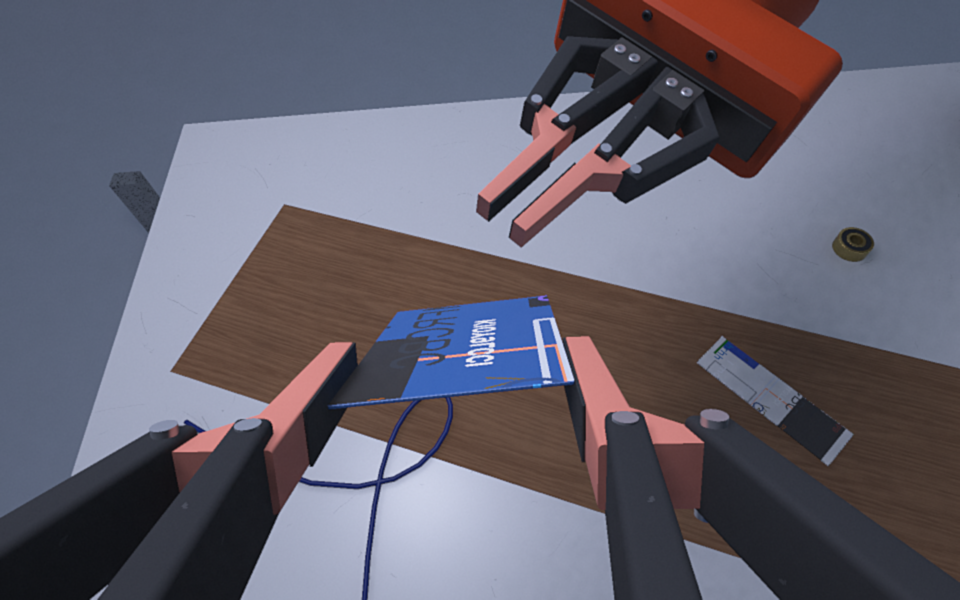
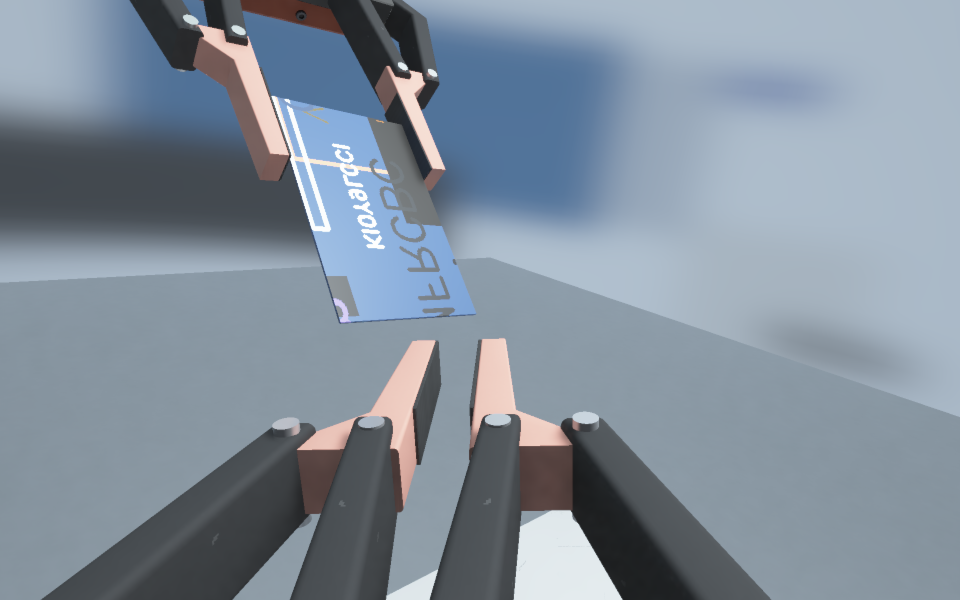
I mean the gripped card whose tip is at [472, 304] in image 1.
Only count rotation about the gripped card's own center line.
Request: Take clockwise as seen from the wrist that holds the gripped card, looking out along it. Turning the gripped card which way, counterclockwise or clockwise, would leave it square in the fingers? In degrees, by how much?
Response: Clockwise, 4.9°
